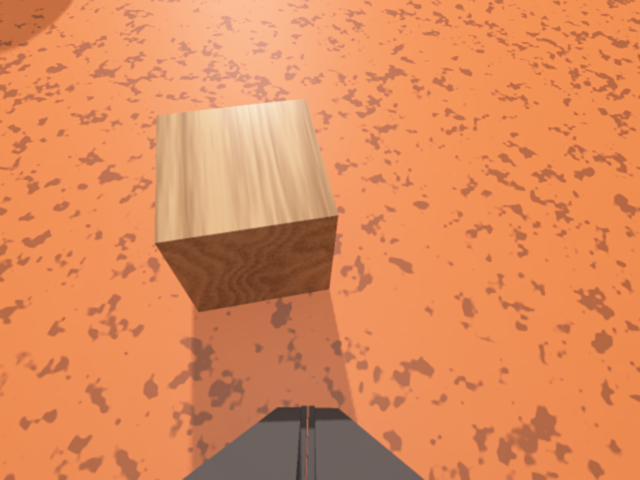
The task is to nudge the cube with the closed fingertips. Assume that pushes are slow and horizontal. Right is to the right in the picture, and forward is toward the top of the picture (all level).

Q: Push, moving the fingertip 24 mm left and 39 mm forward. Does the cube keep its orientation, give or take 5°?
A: No.
